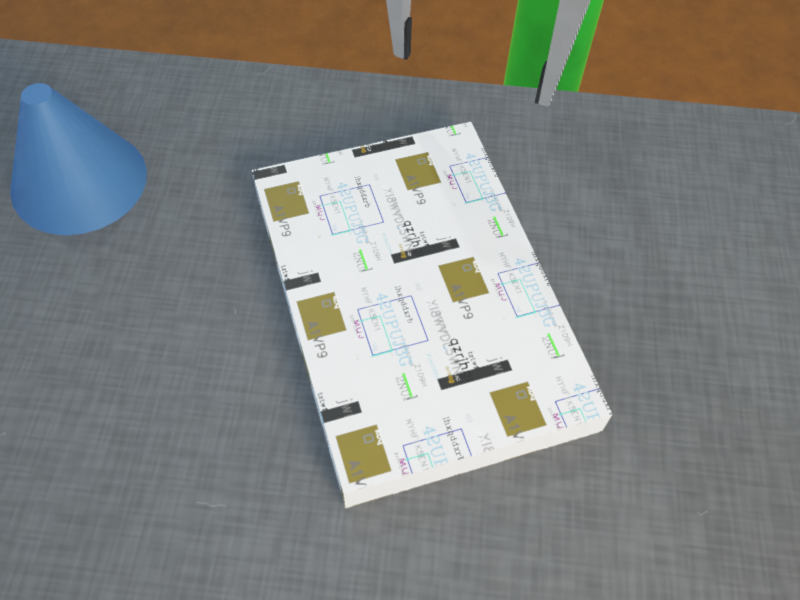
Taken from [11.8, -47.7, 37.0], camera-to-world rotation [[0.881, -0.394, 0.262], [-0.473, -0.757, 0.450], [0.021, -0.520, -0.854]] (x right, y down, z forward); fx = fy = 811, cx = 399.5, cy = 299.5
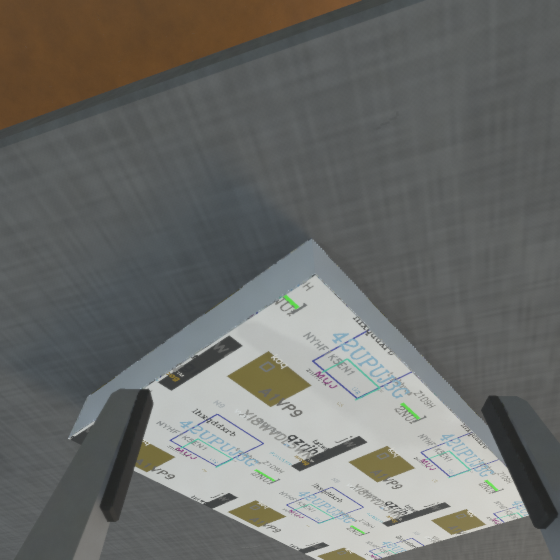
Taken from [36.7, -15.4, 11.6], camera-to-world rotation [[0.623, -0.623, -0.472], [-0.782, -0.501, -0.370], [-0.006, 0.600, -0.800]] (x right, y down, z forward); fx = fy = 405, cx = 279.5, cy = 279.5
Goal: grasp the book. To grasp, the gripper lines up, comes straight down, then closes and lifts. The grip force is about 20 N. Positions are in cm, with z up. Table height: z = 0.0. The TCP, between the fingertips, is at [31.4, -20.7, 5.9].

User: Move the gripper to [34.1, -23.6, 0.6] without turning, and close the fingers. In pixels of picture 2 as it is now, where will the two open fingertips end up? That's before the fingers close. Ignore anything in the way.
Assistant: [318, 251] and [546, 257]

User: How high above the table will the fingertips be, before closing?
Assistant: 0.6 cm

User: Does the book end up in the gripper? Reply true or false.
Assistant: false

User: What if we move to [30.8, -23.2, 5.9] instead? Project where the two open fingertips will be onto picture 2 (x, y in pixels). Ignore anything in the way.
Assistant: [229, 445] and [521, 450]

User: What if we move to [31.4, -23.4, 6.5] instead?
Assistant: [246, 458] and [558, 463]

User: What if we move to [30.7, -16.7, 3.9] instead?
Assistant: [4, 267] and [322, 274]

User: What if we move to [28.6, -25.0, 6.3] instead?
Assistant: [236, 513] and [494, 518]

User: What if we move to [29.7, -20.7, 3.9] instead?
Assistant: [143, 362] and [405, 367]
